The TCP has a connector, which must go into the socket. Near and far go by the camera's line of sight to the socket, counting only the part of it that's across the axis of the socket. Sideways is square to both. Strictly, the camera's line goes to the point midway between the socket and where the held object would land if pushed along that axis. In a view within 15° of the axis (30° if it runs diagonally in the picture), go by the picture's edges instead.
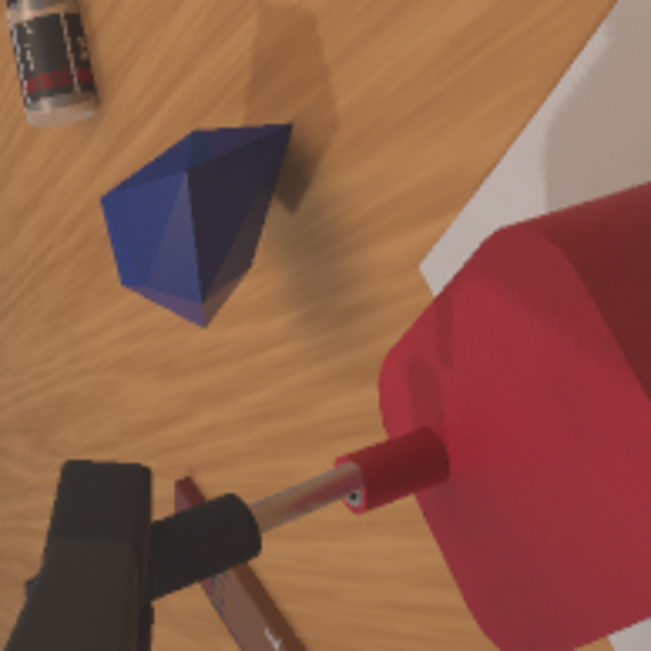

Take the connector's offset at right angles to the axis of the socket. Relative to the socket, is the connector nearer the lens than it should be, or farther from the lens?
Nearer

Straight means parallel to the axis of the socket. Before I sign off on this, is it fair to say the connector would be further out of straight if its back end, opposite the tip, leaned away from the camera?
No

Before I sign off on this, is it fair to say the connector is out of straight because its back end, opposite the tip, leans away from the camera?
No

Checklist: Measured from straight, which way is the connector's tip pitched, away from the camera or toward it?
The tip is pitched 6.5° away from the camera.

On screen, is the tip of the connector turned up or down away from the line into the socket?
up

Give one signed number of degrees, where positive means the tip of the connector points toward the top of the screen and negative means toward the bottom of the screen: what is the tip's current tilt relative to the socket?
4.3

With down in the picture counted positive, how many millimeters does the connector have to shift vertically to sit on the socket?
1.0 mm
